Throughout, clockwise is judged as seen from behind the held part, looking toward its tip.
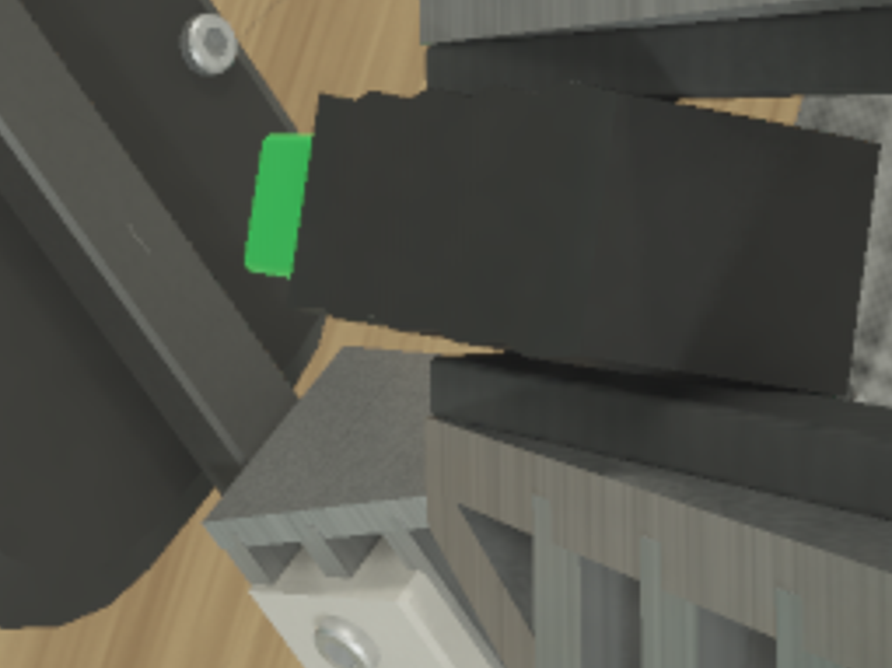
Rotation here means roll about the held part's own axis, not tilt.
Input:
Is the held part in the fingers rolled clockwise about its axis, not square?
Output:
yes

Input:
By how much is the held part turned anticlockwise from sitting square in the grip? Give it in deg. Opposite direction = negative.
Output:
-10.2
